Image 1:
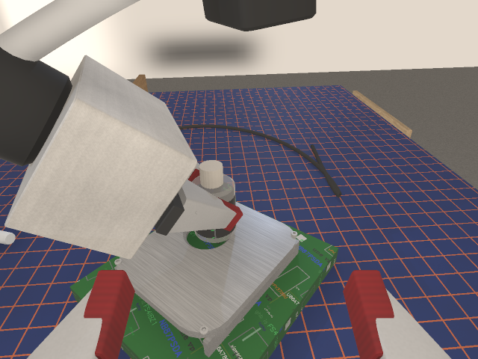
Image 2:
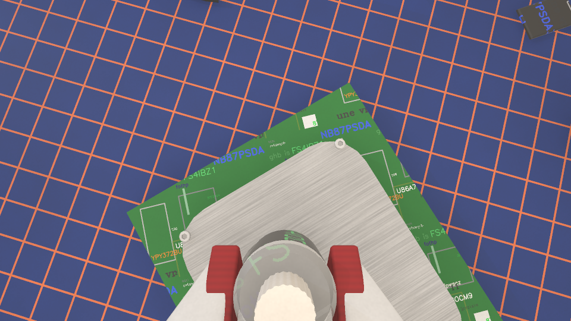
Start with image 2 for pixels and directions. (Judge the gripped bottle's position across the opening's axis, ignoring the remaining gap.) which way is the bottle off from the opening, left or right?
right

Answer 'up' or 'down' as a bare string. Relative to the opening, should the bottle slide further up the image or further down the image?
down
